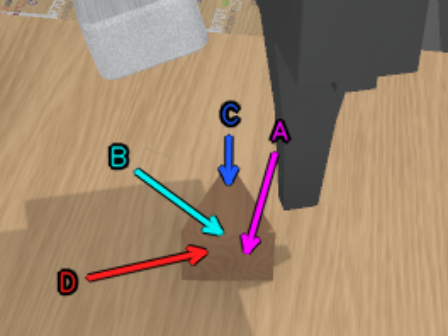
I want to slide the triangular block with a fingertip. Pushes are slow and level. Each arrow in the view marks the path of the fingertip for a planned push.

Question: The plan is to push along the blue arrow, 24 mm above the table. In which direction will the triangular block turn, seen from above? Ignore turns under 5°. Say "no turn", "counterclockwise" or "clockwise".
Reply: no turn

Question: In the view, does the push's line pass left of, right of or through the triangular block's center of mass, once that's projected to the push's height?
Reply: Through it

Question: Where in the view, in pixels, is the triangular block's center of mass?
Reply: (228, 231)
